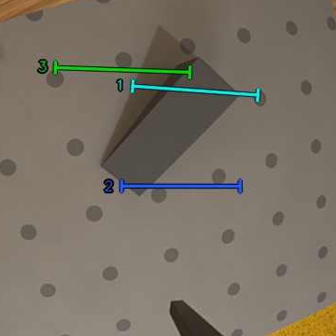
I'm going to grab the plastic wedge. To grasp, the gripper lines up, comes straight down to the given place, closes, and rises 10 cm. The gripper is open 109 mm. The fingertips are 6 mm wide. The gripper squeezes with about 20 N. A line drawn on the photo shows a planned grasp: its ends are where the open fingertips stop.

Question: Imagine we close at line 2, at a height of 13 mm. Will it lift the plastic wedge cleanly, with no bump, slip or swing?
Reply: No
